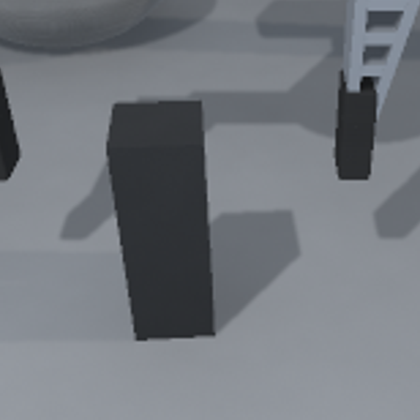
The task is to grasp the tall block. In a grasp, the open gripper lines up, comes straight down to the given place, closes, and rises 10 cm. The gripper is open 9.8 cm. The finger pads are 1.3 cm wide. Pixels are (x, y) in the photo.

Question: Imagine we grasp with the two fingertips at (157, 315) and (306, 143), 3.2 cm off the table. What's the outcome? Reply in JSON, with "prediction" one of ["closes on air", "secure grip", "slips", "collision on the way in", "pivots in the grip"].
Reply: {"prediction": "slips"}
